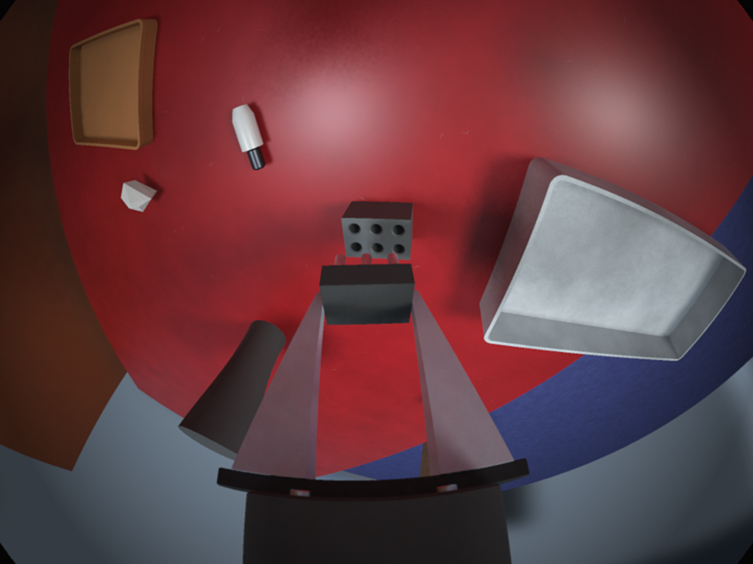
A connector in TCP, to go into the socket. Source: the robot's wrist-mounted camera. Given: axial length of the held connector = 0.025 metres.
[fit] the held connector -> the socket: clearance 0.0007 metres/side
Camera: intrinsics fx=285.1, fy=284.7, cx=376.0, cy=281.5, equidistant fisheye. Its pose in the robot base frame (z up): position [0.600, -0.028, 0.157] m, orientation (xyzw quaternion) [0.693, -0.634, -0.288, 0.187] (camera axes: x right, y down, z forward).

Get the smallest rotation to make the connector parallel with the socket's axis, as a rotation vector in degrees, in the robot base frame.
[-12, 5, 0]

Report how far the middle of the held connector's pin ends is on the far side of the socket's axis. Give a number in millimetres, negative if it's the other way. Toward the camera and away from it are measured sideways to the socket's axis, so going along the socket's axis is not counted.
0

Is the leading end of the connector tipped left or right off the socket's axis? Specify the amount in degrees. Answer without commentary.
left, 13 deg

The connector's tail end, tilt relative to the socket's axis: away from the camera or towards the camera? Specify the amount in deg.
away, 2 deg

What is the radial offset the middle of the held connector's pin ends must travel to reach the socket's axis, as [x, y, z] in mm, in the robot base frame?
[-0.3, -0.3, 0.0]

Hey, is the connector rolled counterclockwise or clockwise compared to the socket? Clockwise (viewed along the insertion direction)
clockwise

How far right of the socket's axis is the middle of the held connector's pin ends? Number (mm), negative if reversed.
0

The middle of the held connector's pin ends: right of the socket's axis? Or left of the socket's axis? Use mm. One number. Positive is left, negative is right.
0

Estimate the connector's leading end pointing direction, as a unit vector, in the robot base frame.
[0.08, 0.20, -0.98]
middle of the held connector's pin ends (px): [366, 267]
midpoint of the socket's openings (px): [376, 239]
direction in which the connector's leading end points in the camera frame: [-0.04, -0.70, 0.72]
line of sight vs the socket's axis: 32 deg
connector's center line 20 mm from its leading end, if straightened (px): [357, 294]
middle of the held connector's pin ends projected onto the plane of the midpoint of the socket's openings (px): [375, 238]
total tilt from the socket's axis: 13 deg
